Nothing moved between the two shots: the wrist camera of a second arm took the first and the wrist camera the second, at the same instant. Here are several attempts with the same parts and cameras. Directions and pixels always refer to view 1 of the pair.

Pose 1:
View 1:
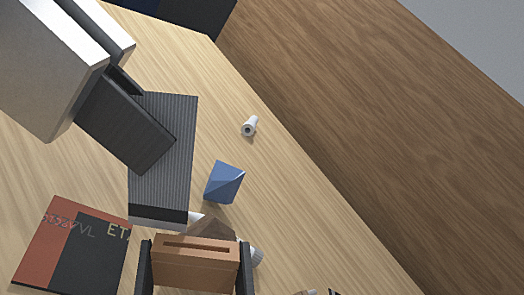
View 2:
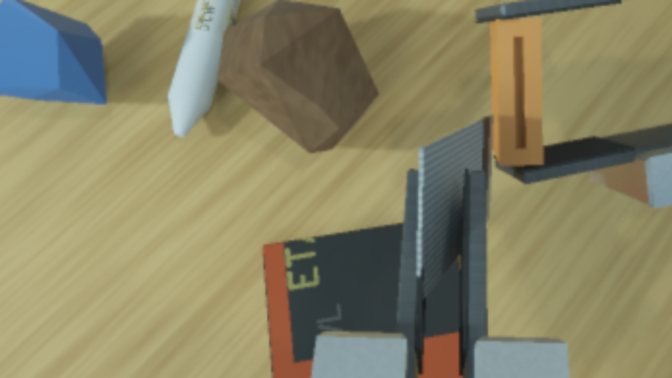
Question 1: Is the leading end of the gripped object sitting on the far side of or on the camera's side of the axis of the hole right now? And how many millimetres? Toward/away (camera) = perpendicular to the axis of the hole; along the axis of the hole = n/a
10.8 mm to the far side
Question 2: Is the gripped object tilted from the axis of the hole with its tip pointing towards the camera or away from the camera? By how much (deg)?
15° towards
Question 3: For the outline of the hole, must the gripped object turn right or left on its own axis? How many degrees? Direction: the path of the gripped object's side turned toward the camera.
3° right
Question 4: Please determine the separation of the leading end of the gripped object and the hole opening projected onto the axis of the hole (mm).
0.3

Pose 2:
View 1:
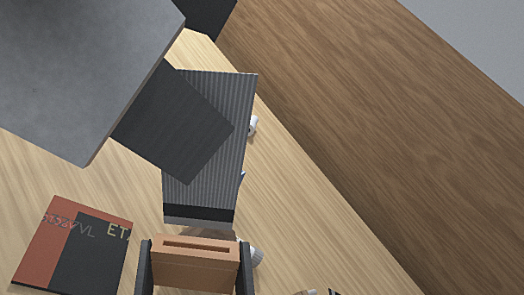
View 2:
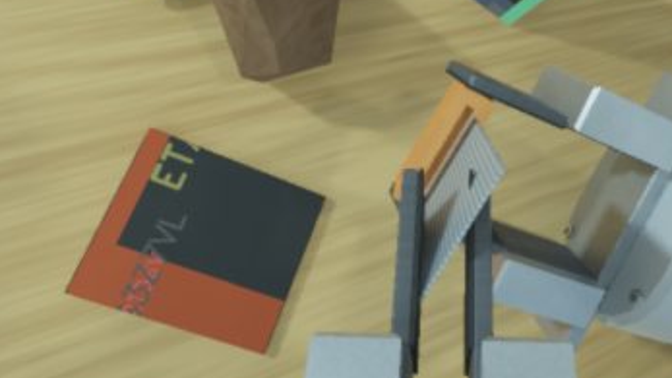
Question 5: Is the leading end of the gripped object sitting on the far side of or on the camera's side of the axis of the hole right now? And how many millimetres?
0.0 mm
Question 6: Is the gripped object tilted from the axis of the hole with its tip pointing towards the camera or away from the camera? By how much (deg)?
0°
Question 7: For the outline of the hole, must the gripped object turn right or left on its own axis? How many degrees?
0°
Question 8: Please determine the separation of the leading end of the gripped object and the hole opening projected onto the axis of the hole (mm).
11.2

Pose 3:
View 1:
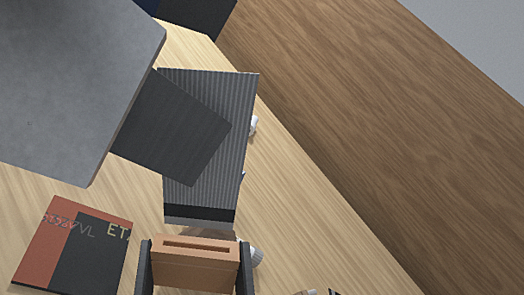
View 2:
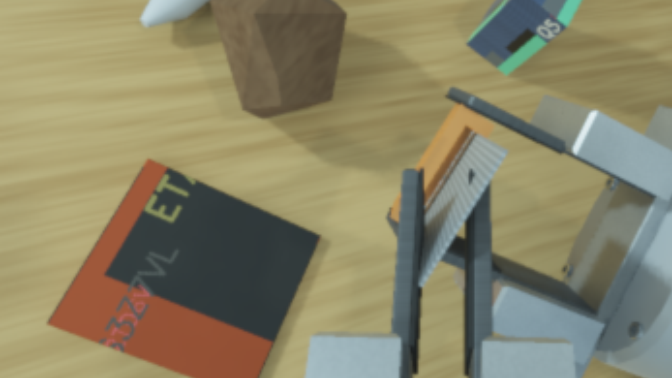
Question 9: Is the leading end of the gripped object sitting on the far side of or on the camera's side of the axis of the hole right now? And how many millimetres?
0.2 mm to the camera's side
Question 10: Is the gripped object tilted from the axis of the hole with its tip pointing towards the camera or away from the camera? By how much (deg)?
0°
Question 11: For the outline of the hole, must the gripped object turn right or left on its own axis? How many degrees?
0°
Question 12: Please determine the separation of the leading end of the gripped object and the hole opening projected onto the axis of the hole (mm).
11.4

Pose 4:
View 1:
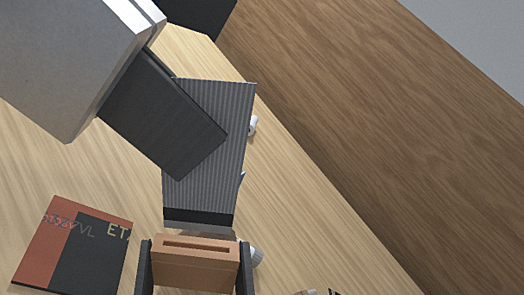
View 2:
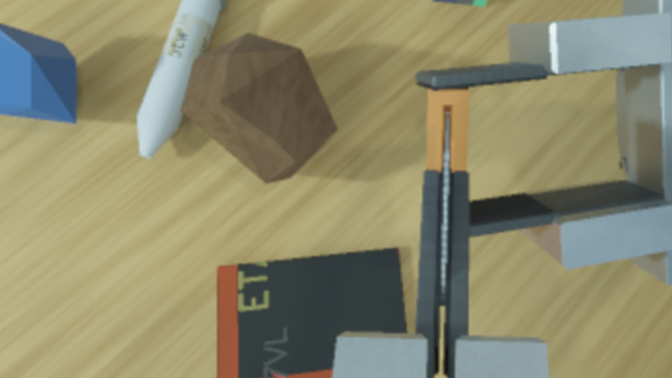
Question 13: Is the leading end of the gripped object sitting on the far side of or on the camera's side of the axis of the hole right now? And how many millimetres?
0.0 mm
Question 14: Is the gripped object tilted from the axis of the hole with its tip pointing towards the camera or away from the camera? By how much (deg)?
0°
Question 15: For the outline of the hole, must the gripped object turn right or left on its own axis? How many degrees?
0°
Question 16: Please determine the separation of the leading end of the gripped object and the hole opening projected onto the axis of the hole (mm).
9.2

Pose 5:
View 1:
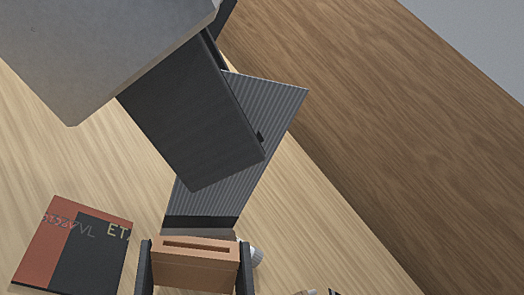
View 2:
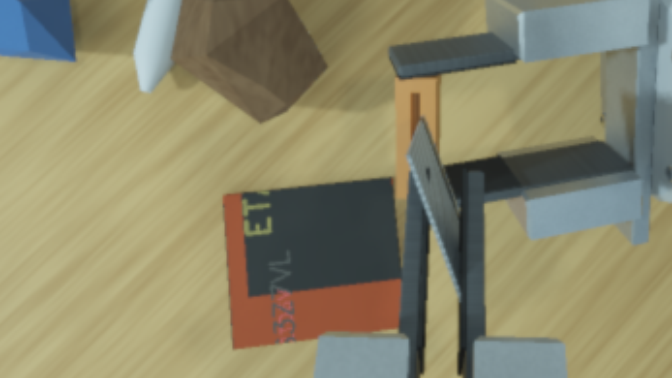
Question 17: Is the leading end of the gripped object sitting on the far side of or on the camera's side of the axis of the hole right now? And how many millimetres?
7.5 mm to the camera's side
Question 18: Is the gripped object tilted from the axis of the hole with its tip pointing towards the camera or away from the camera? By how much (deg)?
3° away
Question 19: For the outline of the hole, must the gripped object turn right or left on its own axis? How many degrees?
21° left
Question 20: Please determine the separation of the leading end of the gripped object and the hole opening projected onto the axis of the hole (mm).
14.2

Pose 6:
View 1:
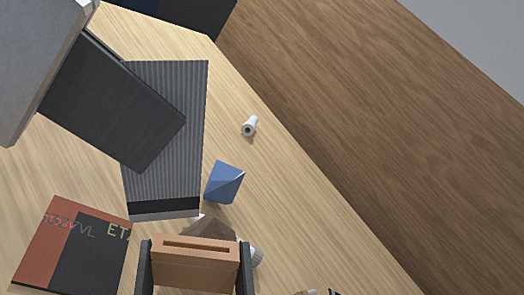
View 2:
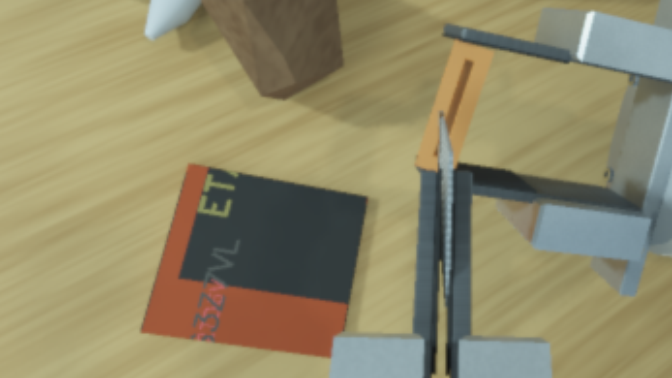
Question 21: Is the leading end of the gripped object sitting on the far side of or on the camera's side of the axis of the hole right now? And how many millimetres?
1.5 mm to the far side
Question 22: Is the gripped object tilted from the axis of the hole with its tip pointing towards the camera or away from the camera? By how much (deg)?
3° away
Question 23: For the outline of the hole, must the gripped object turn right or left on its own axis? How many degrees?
17° left
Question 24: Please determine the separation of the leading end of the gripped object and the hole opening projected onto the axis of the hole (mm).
13.4
